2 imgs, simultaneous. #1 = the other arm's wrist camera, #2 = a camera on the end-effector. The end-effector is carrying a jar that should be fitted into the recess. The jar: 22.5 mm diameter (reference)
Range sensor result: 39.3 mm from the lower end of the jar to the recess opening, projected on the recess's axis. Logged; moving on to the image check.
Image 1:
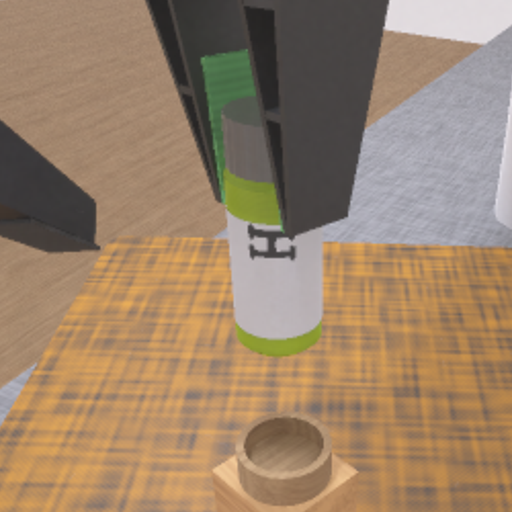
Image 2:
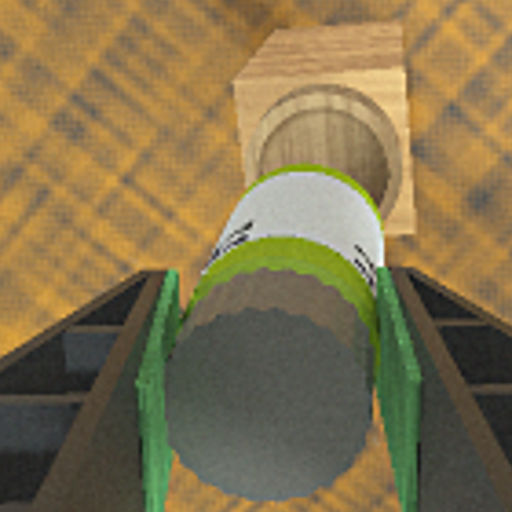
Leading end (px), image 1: [279, 336]
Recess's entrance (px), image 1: [284, 443]
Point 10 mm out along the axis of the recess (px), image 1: [283, 418]
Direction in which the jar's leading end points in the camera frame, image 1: [-0.04, 0.79, 0.61]
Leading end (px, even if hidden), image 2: [308, 235]
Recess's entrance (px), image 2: [323, 173]
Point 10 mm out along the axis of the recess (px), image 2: [319, 187]
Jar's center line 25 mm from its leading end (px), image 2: [294, 291]
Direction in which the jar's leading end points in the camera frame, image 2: [0.01, -0.37, 0.93]
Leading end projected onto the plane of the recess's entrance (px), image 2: [323, 172]
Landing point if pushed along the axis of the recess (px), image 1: [283, 443]
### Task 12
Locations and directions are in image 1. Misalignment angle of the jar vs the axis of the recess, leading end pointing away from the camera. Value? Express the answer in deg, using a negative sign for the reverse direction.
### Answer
0
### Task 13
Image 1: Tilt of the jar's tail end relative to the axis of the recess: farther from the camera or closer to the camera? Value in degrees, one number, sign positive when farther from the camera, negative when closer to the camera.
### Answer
0
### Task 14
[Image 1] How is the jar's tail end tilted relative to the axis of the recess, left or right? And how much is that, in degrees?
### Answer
0°
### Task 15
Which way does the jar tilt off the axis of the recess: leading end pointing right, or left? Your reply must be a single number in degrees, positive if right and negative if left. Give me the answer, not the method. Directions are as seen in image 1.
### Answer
0
